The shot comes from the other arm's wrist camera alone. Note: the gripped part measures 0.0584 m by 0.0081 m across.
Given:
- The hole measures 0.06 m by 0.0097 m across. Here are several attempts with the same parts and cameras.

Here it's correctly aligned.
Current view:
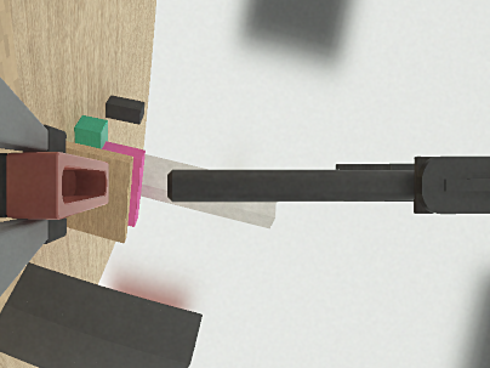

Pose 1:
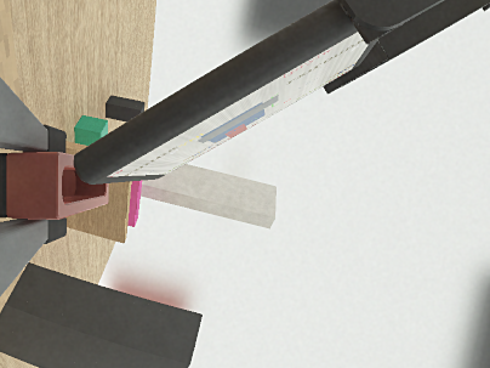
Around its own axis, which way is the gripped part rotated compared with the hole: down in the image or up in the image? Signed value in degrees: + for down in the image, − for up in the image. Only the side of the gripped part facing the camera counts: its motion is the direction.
-2
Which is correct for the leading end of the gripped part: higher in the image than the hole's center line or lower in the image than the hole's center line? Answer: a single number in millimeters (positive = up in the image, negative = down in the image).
4.1
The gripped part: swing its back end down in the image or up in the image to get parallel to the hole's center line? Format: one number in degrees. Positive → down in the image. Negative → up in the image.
28

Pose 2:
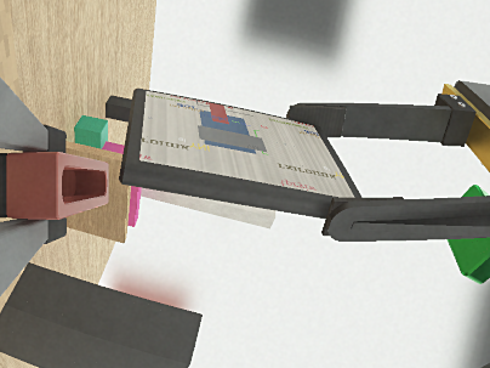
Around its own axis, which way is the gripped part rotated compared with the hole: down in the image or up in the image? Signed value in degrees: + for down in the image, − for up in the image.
36
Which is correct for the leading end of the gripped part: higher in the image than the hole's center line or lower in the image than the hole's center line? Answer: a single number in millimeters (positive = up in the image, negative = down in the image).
18.7
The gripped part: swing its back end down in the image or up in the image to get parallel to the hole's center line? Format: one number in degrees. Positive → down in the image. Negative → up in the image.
-10

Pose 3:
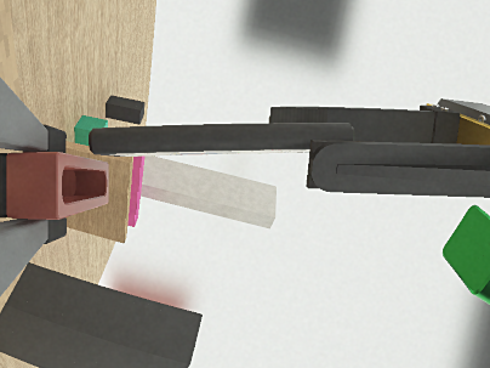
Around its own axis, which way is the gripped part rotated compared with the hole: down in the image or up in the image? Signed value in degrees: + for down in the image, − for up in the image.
2
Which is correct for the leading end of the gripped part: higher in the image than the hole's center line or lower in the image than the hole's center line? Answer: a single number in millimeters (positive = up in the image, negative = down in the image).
13.5
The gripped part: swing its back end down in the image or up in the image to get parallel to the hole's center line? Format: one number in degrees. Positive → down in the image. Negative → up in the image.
1
